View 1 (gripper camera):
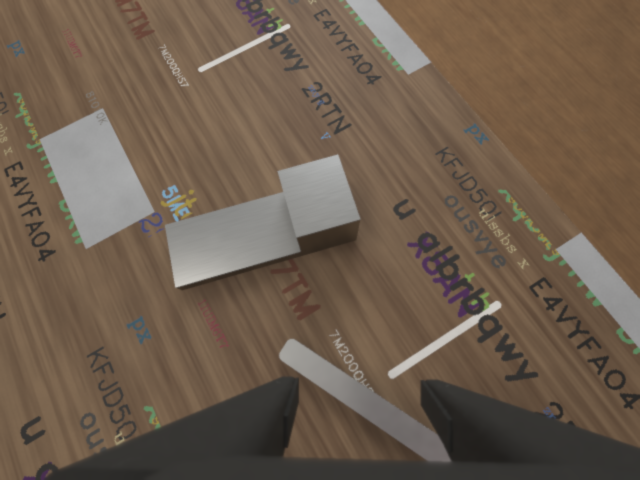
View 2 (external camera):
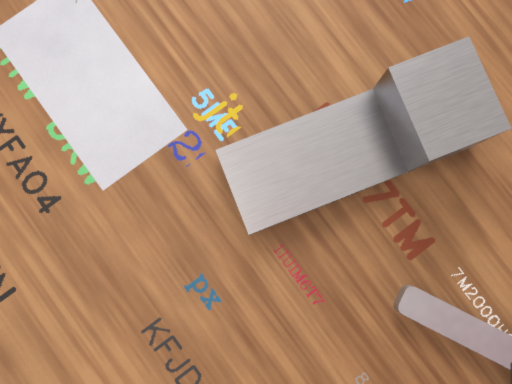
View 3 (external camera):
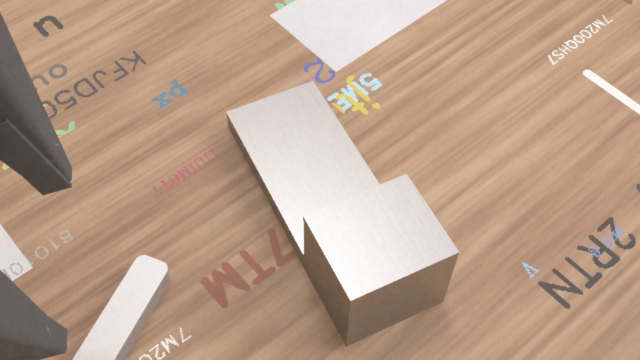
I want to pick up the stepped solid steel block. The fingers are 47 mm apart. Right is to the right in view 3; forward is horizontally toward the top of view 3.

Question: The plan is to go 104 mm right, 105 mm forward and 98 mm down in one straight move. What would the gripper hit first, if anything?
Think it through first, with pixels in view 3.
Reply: Path of the gripper's tip: (54, 258) to (374, 166)
Height above the table: 86 mm to -13 mm
After 110 mm, a finger hits the stepped solid steel block at (306, 238).
Answer: The stepped solid steel block
